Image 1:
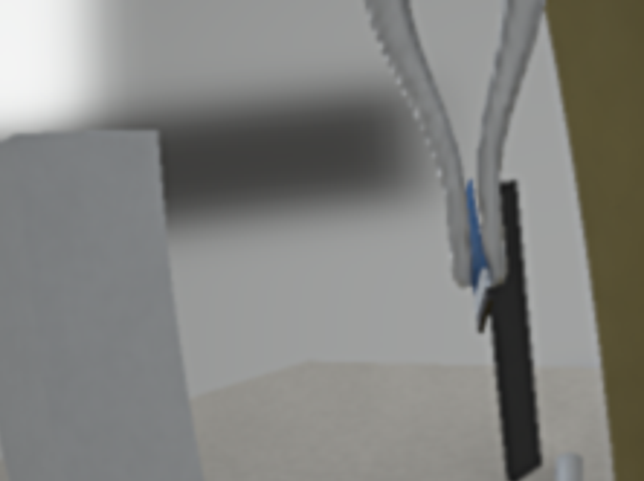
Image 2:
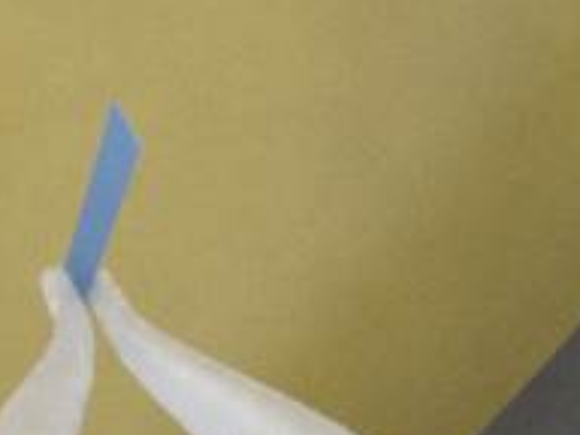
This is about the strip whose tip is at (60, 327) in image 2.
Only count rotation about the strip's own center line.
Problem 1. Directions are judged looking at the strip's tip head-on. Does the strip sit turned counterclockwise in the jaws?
No

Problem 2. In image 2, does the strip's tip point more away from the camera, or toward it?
Away

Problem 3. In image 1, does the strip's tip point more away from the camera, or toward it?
Toward
